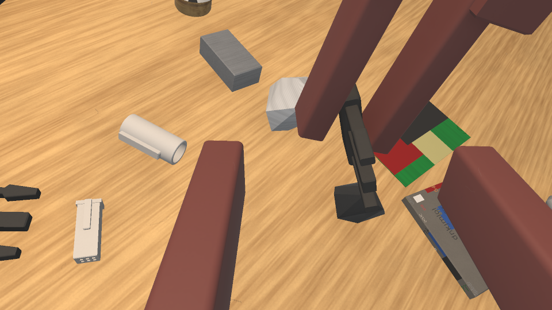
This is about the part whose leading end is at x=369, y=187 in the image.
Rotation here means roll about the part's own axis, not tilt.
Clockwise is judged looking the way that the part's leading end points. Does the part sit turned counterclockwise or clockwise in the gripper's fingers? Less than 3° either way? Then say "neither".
Clockwise
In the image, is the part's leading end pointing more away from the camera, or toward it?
Toward
